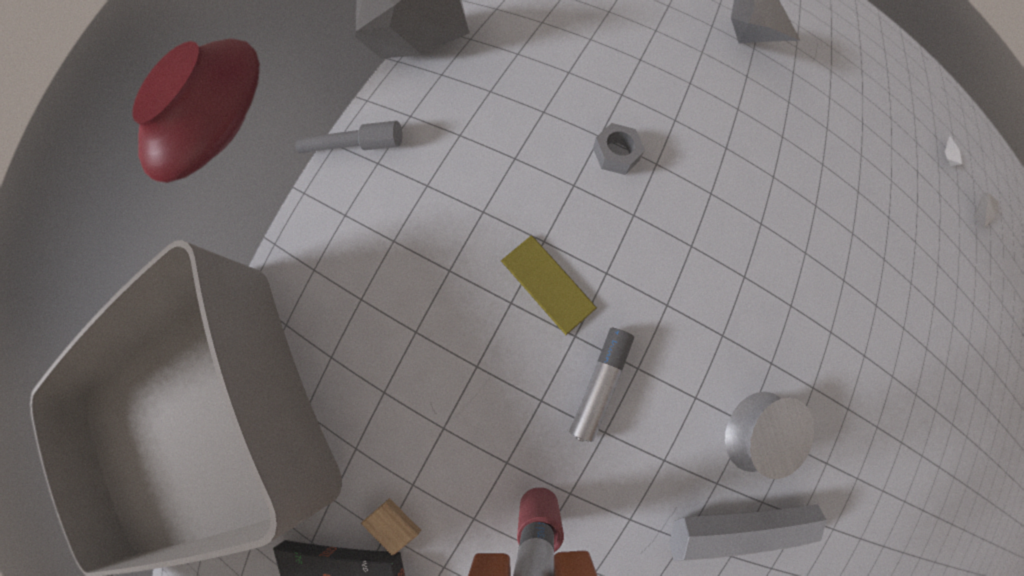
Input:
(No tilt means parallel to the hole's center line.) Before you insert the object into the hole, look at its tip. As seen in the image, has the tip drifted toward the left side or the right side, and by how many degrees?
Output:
The right side, 2.4 degrees
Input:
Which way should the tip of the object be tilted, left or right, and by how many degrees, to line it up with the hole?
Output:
Left, 2.4 degrees
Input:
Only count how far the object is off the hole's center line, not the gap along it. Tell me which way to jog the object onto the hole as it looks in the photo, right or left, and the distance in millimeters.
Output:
Right, 1.0 millimeters
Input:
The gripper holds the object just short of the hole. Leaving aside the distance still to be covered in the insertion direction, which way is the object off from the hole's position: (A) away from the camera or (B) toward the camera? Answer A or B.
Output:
B
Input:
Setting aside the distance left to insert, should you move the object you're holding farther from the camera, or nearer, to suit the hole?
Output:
Farther
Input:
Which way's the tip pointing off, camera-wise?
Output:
Away from the camera.
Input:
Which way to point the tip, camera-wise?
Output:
Toward the camera.
